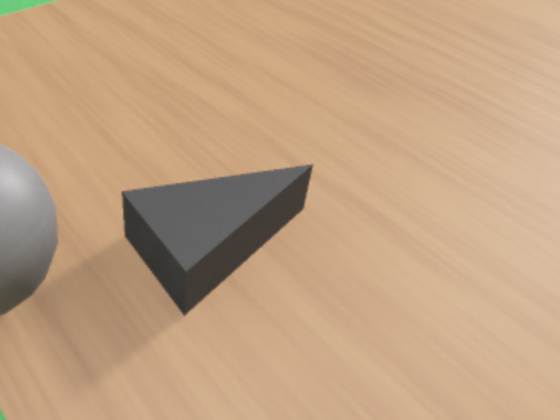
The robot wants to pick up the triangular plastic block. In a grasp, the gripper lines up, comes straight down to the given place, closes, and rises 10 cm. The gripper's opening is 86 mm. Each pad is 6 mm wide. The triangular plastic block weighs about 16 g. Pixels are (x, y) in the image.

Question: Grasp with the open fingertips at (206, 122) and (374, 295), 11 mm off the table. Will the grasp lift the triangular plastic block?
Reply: Yes
